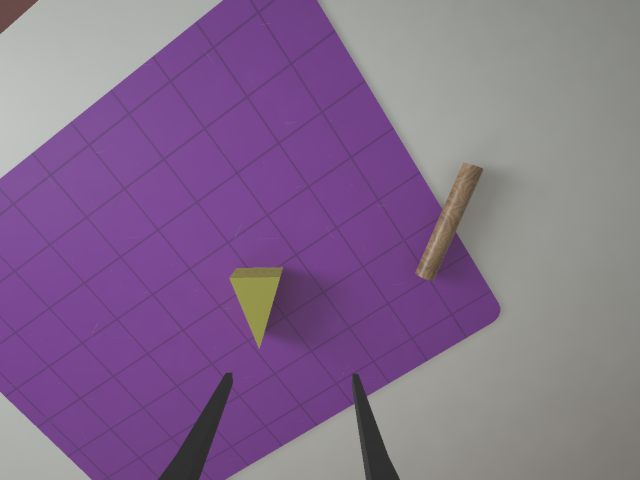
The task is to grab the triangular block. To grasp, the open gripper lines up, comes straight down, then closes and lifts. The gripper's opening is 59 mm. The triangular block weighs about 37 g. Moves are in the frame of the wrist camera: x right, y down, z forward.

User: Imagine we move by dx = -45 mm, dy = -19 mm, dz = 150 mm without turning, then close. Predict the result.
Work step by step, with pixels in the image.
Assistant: Open fingertips: [225, 291] and [289, 292]
Their height above the table: 6 mm
Way in: clear.
The fingers overlap it by 22 mm from their tips.
Width at the pads: 31 mm
Once gripped, the pads press on it about 20° from head-on.
Weight: about 37 g
Center of mass: [258, 296], 1 mm horizontally from the middle of where it's gripped
The pads can hold that.
Answer: It's held firmly, and lifts cleanly.

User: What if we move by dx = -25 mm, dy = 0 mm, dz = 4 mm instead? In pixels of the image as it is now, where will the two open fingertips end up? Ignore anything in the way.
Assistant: [184, 374] and [301, 375]

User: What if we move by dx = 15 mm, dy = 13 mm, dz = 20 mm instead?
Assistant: [268, 386] and [374, 387]

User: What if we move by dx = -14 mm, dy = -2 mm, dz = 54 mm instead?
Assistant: [233, 341] and [323, 342]
